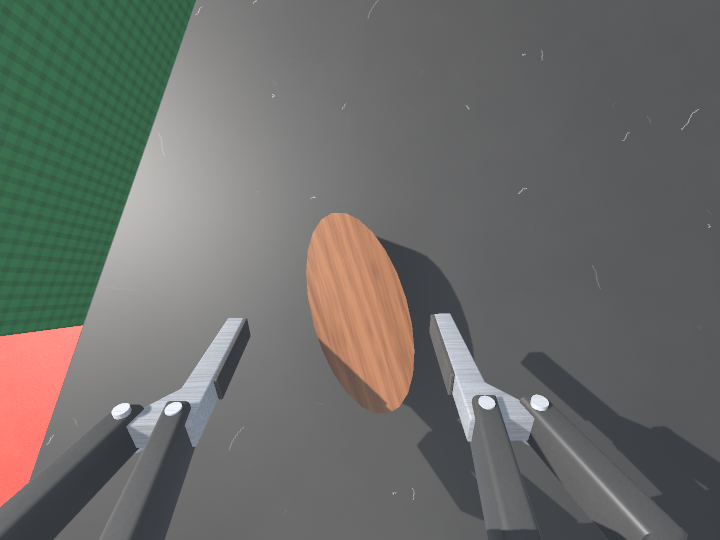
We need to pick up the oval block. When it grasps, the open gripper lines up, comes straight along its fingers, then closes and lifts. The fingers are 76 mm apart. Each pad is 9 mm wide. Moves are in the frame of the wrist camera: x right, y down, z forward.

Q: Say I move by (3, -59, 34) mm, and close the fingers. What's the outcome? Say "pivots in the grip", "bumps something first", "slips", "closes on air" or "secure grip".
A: slips
